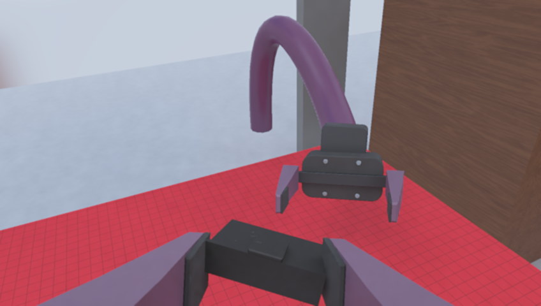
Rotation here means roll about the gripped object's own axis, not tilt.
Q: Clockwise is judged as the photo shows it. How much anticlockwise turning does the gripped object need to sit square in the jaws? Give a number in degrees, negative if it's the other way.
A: +10

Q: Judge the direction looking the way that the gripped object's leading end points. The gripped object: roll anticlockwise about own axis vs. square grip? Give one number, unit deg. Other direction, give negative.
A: -10

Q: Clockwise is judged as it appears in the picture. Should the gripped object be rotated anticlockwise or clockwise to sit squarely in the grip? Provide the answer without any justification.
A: Anticlockwise

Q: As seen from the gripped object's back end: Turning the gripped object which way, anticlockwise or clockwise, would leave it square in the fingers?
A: Anticlockwise
